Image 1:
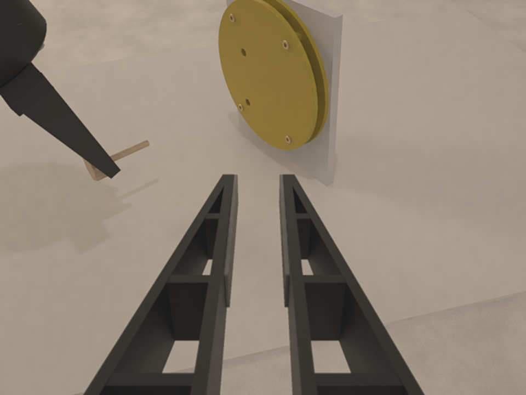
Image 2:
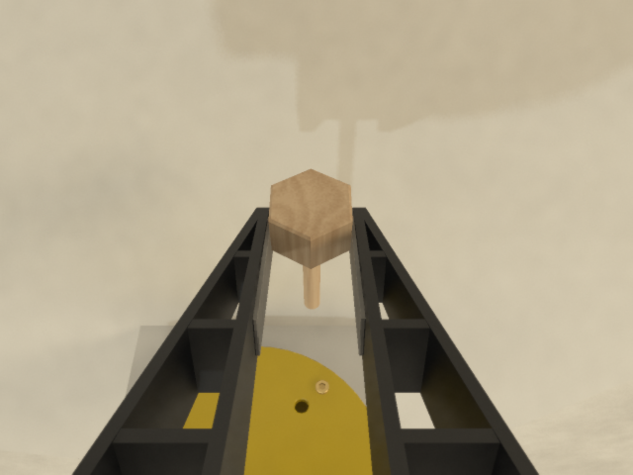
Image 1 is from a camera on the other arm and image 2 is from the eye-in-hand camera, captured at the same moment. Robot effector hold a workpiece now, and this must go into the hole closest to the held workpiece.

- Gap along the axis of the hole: 75 mm
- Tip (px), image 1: [148, 142]
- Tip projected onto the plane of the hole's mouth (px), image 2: [313, 406]
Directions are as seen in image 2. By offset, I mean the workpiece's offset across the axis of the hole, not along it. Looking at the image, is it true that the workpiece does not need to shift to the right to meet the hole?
Yes
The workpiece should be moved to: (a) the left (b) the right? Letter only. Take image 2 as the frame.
a
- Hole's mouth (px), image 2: [301, 405]
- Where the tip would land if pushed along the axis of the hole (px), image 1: [243, 99]
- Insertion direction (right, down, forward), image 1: [0.79, -0.45, 0.42]
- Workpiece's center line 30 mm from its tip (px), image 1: [104, 162]
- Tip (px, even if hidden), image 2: [312, 303]
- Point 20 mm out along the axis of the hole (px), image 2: [300, 384]
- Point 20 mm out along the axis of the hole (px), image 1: [223, 113]
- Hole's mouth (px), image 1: [247, 102]
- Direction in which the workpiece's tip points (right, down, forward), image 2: [0.00, 0.60, 0.80]
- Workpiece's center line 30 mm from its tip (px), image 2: [311, 231]
